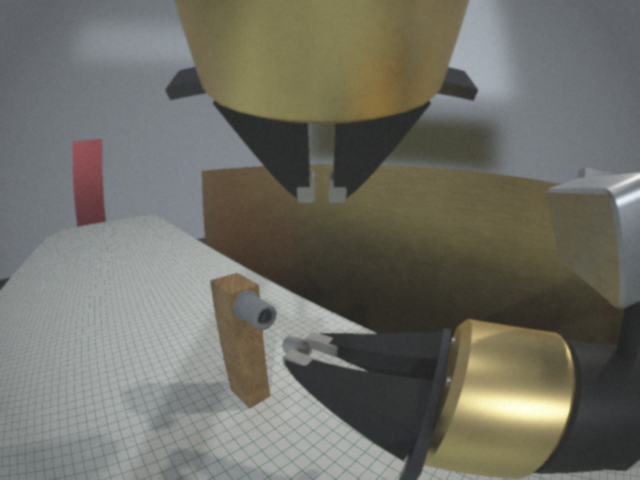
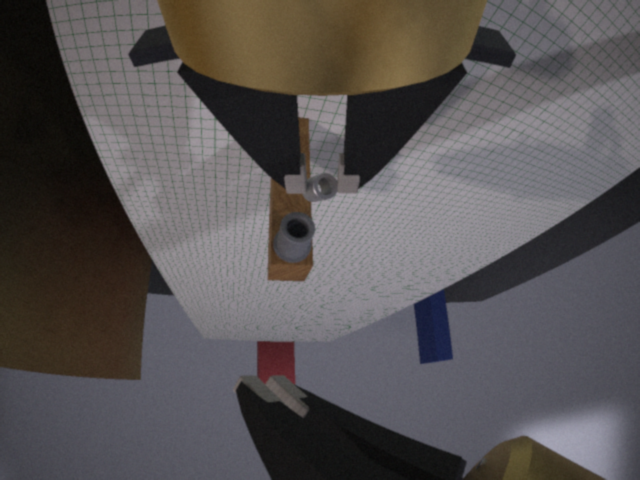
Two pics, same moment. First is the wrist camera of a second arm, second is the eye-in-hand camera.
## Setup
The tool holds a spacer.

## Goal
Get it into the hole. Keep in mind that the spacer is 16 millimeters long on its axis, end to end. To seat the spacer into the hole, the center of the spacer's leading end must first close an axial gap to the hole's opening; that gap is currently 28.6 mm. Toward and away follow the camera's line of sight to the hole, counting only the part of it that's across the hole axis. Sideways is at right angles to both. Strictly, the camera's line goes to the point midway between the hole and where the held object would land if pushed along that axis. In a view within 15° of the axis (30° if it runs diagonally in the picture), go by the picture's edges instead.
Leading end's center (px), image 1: (290, 345)
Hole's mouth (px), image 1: (266, 317)
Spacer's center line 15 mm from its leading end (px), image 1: (302, 348)
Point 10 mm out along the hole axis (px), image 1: (275, 323)
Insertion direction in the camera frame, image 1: [-0.75, -0.18, 0.64]
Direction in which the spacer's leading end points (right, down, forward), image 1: [-0.55, 0.23, 0.80]
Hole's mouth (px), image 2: (298, 226)
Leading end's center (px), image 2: (313, 189)
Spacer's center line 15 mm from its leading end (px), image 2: (325, 186)
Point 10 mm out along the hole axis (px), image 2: (301, 218)
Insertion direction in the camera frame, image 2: [-0.21, 0.41, 0.89]
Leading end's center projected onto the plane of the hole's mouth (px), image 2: (303, 217)
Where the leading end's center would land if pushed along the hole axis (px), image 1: (263, 327)
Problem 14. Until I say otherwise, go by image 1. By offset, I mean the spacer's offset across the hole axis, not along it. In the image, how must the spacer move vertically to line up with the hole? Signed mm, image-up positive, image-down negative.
+7 mm
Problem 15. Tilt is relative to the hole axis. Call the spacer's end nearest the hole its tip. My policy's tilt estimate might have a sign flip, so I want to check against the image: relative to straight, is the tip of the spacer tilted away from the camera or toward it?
The tip is tilted away from the camera.
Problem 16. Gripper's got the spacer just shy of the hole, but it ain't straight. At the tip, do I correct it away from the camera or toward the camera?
Toward
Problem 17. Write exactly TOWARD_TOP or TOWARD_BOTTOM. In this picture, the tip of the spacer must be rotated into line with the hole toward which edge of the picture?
TOWARD_TOP
